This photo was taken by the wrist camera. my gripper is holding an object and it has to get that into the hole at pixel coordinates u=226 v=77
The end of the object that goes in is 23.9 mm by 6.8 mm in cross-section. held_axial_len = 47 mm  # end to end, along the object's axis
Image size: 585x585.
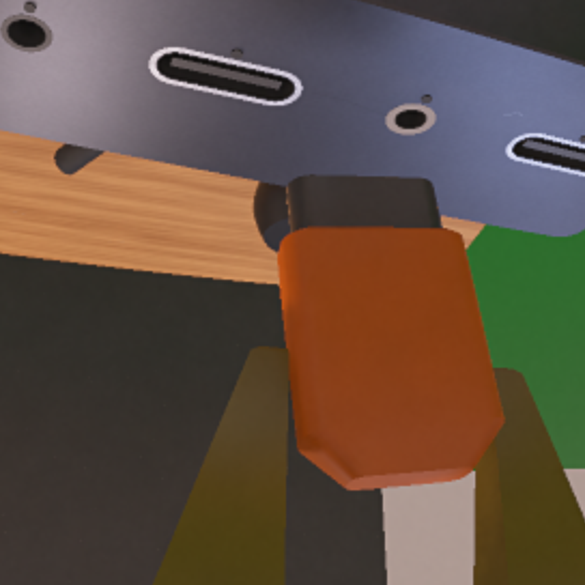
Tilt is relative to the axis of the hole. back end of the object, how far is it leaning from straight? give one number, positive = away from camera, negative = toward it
-2°
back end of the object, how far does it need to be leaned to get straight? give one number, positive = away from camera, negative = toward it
+2°
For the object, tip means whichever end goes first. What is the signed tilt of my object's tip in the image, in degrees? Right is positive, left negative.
-5°
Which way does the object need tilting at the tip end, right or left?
Right
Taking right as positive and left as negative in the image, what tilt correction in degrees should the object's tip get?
5°
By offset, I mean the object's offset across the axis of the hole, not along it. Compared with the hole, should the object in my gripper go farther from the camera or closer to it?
It should go closer to the camera.
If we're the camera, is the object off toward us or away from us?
away from us
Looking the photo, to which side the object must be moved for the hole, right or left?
Left
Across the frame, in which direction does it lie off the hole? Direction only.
right
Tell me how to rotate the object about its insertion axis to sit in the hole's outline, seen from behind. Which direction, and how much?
Clockwise, 9 degrees
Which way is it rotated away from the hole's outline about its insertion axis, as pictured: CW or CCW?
CCW
